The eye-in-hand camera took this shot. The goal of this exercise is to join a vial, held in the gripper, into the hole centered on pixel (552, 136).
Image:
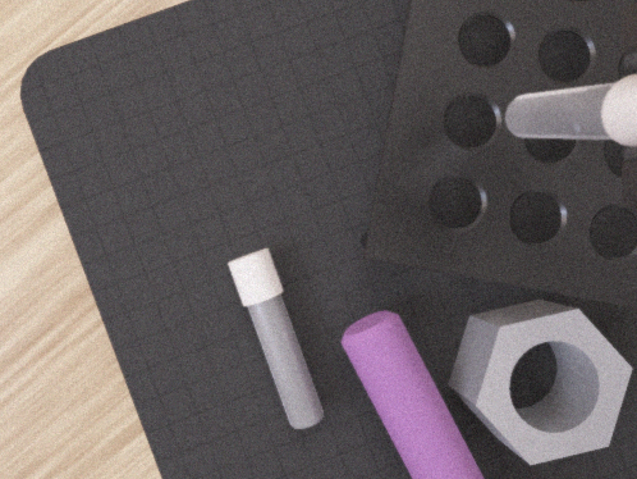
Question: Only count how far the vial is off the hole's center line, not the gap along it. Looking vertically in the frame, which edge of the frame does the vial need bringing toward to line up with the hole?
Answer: The bottom edge

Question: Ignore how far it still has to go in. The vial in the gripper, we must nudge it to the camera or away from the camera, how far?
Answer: Away from the camera, 12 mm.

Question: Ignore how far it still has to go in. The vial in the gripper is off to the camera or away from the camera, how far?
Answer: To the camera, 12 mm.

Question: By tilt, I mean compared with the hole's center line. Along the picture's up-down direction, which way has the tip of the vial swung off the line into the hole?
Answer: Upward
